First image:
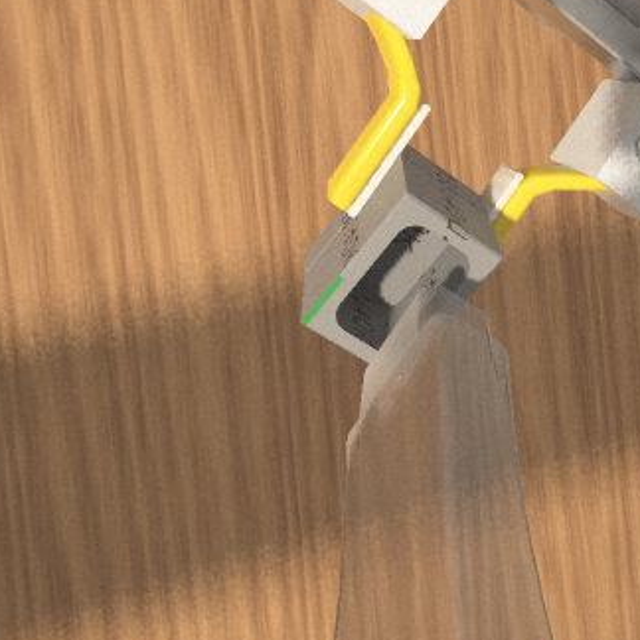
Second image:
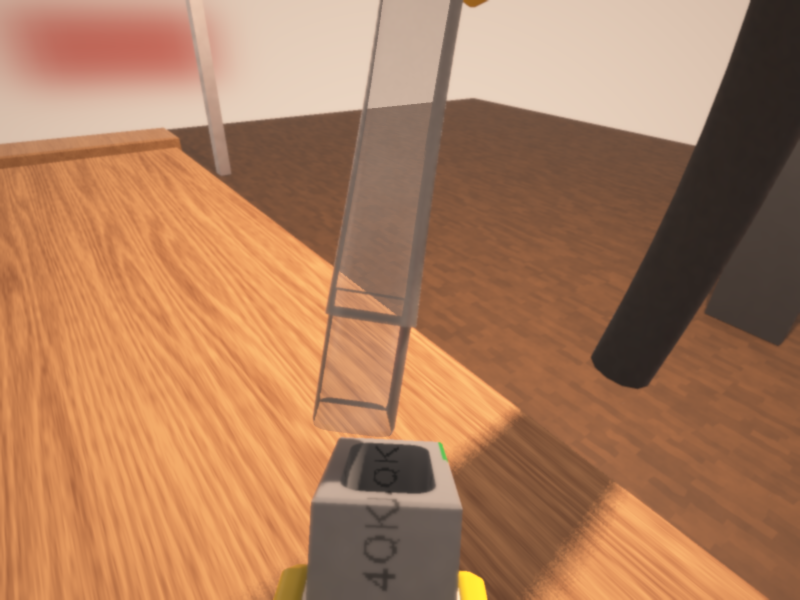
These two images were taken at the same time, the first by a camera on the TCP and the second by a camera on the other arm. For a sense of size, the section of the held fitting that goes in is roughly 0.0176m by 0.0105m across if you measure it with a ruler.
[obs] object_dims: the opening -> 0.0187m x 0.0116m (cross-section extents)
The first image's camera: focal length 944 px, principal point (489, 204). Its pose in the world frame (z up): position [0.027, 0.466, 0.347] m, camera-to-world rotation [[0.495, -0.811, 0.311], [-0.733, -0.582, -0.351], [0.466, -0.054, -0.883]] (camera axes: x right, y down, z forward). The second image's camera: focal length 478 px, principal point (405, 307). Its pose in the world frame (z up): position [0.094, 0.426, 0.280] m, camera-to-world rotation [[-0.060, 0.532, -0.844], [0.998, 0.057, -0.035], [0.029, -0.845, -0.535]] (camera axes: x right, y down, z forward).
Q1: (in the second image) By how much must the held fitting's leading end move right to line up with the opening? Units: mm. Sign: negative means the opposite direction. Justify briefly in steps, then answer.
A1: Tip at (353, 415), opening at (389, 464)
Gap along the axis ≈ 5.8 mm
Pushed straight in, it lands at (350, 456)
Its miss has a component of 38.7 px left
Scale that way ≈ 7.3 px/mm
Offset = 38.7 / 7.3 = 5.3 mm
=> 5.3
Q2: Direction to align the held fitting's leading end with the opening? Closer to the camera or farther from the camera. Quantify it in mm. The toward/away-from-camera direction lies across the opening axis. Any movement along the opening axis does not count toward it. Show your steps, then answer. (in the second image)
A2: The second image: tip at (353, 415), opening at (389, 464)
The first image: tip at (425, 346), opening at (402, 291)
Let g be the gap along the axis, d the offset away from the second image's camera, and s the offset to the right in the second image
s ≈ -5.3 mm
In the second image it looks 6.3 mm out along the axis: 0.94 g + 0.33 d + 0.01 s = 6.3
In the first image it looks 2.1 mm across the axis (right is positive): -0.66 d - 0.75 s = 2.1
Solving: g = 5.8 mm, d = 2.8 mm
=> closer, 2.8 mm
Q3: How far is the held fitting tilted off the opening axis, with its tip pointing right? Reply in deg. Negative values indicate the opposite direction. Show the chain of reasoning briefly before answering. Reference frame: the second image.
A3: Tip at (353, 415)
50 mm back along its center line: (410, 54)
If it were straight, that would be at (372, 54)
The difference has a component of 37.8 px right
At about 7.32 px/mm, that's 37.8 / 7.32 = 5.2 mm
Its rear end leans asin(5.2 / 50) = 6° that way, so its tip points left
=> -6
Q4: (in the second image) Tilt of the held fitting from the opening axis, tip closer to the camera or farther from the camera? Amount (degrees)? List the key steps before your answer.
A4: If it were straight, the held fitting would be seen about 76° from end-on
It's seen about 75° from end-on
Its rear end leans 76 - 75 = 1° closer to the camera, so its tip points farther from the camera
=> farther, 1°
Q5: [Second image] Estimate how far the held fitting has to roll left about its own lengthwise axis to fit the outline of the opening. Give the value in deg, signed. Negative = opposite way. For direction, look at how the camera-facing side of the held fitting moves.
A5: 5
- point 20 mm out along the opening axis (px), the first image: (412, 370)
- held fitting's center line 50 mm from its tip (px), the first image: (432, 617)
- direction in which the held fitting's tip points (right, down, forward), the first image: [-0.07, -0.30, 0.95]
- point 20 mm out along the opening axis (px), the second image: (397, 316)
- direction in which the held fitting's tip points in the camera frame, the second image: [-0.16, 0.99, 0.04]
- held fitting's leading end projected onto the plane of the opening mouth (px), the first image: (422, 325)
